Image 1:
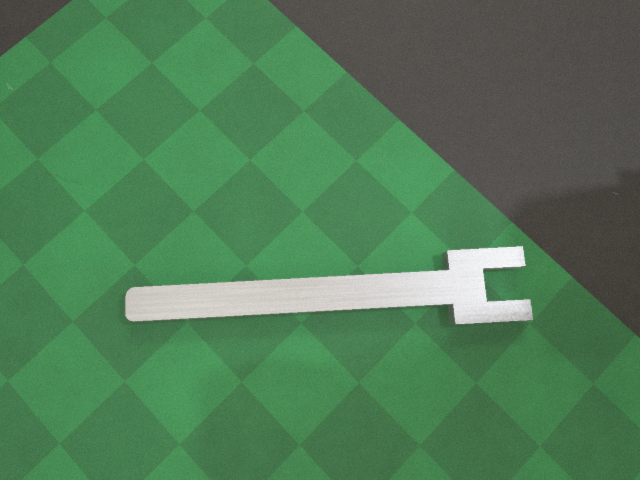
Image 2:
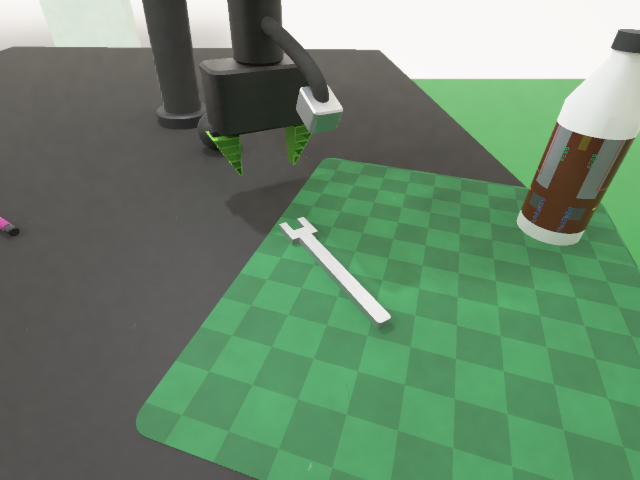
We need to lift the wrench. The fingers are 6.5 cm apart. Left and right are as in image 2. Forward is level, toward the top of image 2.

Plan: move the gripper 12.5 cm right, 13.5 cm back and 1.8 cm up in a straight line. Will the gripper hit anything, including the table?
No.
